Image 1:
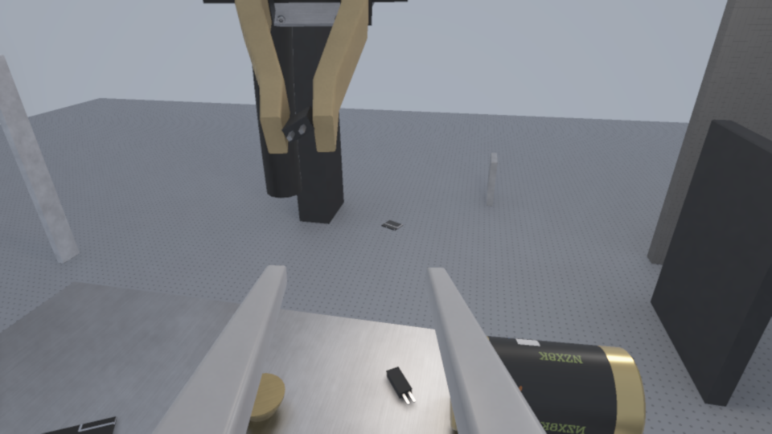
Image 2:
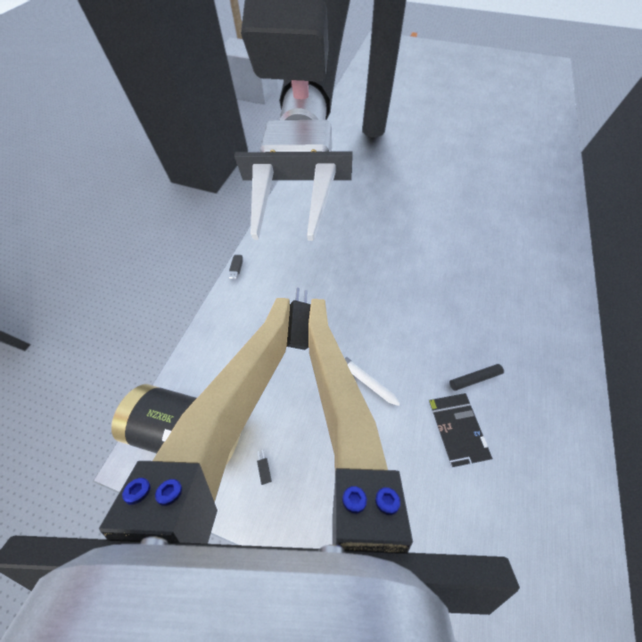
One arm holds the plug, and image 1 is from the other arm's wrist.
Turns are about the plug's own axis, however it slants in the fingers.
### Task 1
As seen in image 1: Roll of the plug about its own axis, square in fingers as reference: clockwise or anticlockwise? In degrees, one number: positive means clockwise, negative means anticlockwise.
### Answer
-28
